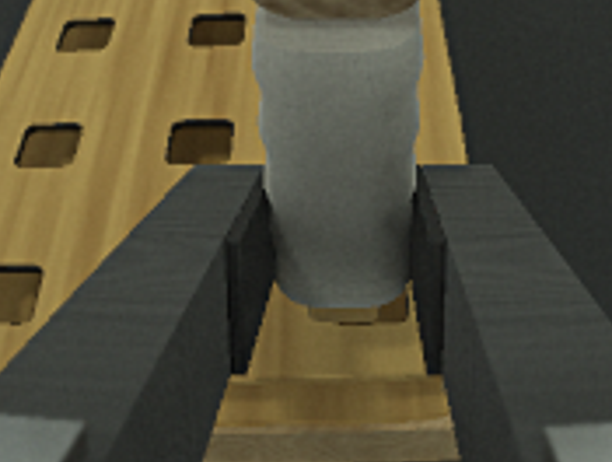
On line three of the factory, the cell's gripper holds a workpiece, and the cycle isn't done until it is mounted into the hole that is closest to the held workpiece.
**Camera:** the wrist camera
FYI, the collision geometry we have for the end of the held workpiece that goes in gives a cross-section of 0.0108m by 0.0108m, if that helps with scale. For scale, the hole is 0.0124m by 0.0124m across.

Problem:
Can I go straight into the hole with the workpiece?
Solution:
Not yet. Twist the workpiece 2.0° counterclockwise, as seen from its top. Move the workpiece 3.9 mm right and 4.9 mm away from the camera. Then slide it straight in.

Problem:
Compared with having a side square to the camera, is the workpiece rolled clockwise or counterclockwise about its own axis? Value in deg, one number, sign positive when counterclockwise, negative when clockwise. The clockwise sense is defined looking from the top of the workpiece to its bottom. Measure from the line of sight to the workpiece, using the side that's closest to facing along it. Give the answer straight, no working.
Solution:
-1.7
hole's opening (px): (368, 292)
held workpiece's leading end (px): (344, 294)
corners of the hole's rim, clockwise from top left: (330, 264), (403, 262), (408, 321), (331, 324)
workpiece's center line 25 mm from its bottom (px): (341, 182)
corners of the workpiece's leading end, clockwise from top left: (312, 268), (377, 268), (377, 321), (309, 321)
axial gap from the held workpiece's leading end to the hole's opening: 6.0 mm
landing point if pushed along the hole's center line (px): (344, 316)
